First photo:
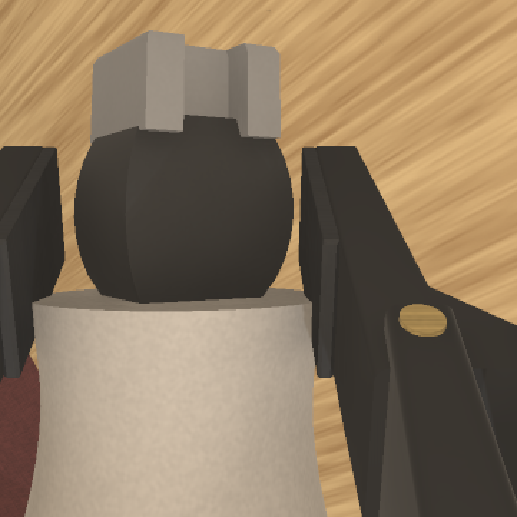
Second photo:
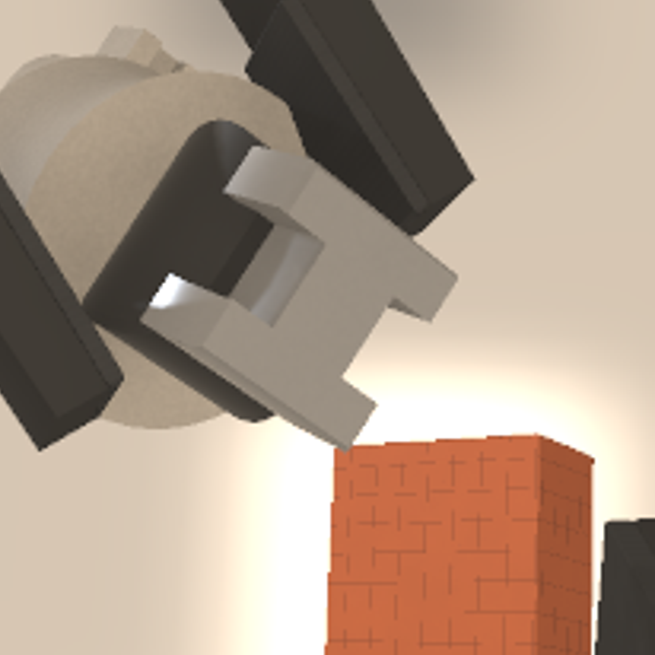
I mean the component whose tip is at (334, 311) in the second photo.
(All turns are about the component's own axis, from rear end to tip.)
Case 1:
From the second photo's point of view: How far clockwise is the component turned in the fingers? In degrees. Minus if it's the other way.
-30
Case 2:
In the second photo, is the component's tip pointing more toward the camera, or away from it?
toward
